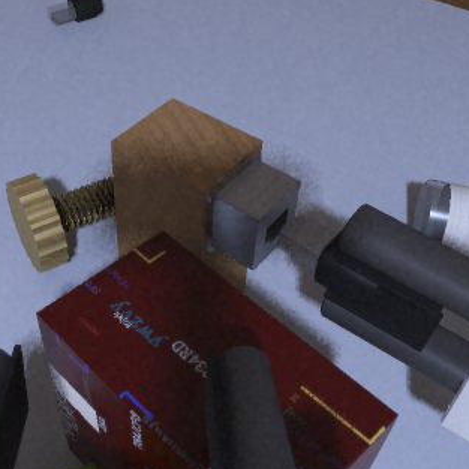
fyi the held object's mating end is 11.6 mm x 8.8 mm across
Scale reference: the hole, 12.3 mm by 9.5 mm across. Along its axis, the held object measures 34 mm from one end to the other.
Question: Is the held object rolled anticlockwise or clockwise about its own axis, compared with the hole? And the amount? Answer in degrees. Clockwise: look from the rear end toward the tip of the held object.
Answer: 1° clockwise
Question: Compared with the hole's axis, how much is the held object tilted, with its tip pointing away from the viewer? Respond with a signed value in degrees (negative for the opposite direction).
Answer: 1
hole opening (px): (276, 225)
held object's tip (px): (288, 229)
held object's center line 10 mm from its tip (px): (315, 245)
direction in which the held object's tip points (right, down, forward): [-0.75, -0.48, 0.45]
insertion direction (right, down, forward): [-0.78, -0.45, 0.44]
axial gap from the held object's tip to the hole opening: 5 mm
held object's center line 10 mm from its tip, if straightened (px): (316, 244)
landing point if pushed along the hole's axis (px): (275, 222)
